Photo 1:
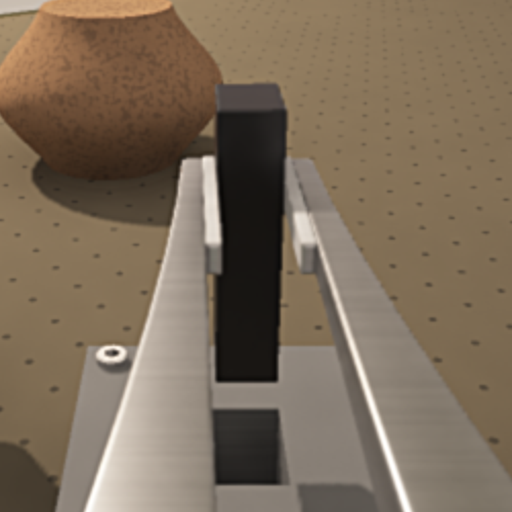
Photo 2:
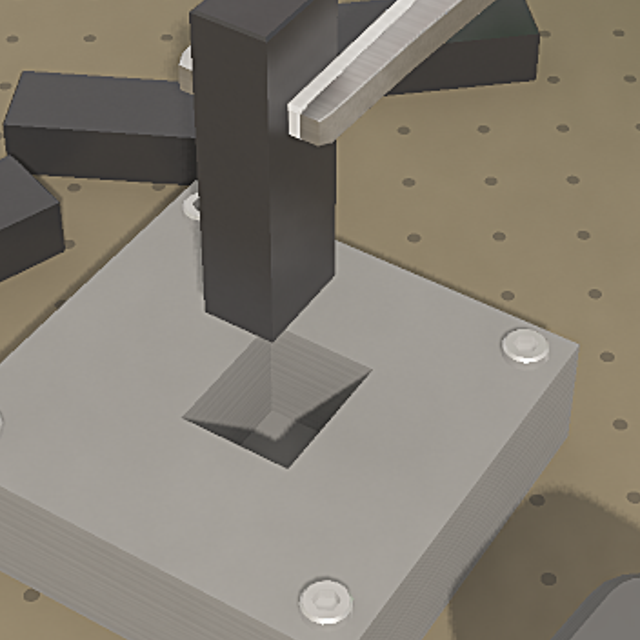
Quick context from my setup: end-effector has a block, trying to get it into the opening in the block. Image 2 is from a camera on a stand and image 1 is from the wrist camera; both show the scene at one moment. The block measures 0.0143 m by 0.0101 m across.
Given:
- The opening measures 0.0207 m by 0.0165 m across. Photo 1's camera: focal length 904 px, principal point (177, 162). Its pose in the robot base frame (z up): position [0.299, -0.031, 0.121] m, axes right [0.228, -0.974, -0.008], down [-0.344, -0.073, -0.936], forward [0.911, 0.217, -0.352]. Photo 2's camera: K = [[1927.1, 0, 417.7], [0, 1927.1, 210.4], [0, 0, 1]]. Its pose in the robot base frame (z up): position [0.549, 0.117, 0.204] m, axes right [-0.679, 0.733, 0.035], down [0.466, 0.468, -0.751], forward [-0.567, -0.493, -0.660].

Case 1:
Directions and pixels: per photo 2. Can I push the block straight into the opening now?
Yes. It's lined up and straight, so slide it straight in.
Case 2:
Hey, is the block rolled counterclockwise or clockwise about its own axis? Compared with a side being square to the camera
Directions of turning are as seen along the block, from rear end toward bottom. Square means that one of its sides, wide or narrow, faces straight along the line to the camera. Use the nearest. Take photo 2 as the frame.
clockwise
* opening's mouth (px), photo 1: (237, 444)
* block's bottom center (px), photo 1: (244, 359)
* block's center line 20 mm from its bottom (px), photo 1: (246, 252)
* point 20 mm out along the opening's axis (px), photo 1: (238, 345)
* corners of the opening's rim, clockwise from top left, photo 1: (190, 408), (278, 408), (290, 485), (190, 484)
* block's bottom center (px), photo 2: (270, 295)
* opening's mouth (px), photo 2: (278, 393)
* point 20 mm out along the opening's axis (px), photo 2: (276, 282)
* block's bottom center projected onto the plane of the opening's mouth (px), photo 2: (272, 390)
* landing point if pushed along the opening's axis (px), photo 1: (242, 444)
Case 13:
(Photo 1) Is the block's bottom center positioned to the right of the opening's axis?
yes
